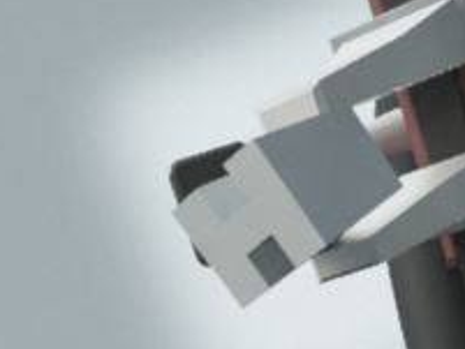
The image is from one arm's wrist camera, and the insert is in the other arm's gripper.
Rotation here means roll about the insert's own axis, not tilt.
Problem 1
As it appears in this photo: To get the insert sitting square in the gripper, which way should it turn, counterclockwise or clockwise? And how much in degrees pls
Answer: 17° clockwise
